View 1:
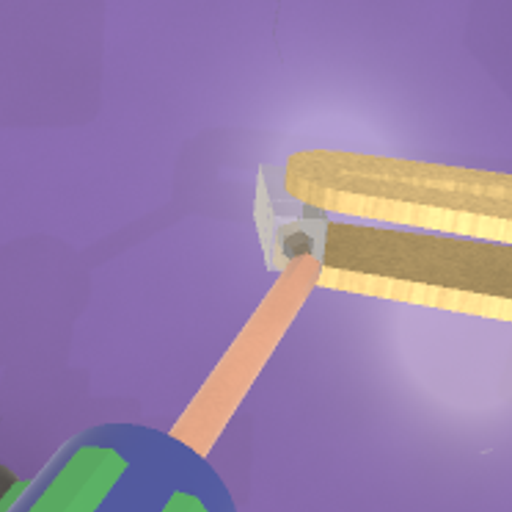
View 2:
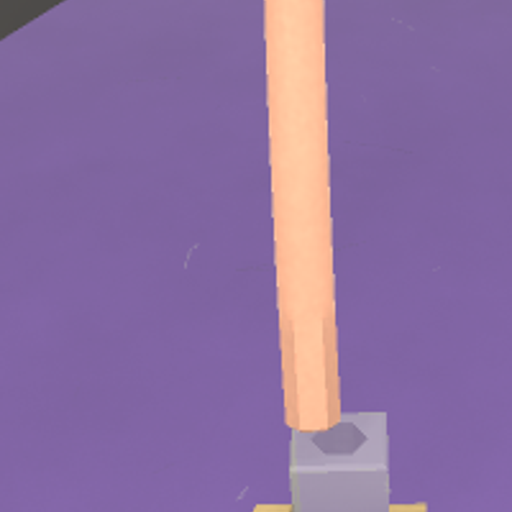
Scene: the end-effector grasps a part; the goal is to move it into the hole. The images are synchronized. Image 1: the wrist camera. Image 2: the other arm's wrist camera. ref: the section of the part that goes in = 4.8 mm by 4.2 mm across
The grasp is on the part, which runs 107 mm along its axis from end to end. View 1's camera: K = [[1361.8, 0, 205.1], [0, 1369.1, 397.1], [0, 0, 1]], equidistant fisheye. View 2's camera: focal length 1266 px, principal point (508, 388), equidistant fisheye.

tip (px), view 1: (306, 267)
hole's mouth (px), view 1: (298, 246)
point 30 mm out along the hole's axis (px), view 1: (327, 338)
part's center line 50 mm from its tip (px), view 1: (197, 429)
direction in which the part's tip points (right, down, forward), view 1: [0.31, -0.44, 0.84]
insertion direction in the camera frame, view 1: [-0.06, -0.48, 0.88]
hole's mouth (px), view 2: (339, 438)
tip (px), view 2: (313, 425)
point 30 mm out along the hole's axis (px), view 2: (325, 134)
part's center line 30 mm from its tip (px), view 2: (296, 78)
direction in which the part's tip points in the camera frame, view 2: [0.01, 0.96, 0.29]
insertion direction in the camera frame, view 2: [-0.04, 0.79, 0.61]
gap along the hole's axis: 2 mm
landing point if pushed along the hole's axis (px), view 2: (315, 447)
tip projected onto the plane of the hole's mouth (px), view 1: (304, 260)

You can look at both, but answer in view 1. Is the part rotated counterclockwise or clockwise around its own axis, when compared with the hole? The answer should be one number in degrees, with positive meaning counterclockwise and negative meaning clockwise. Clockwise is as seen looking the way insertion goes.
4

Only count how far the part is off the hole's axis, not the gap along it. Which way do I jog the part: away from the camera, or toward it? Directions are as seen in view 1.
toward

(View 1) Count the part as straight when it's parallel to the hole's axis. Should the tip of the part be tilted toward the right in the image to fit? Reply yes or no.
no

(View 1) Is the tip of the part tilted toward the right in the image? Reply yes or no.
yes

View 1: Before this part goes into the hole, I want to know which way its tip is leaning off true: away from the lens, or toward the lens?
Away from the lens

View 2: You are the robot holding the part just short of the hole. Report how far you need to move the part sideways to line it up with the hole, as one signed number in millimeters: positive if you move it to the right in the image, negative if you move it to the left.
+2 mm

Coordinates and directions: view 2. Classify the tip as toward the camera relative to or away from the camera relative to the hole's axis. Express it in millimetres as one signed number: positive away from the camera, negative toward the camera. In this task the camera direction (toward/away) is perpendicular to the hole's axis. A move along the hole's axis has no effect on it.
-1

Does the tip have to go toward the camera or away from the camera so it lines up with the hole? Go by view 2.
away
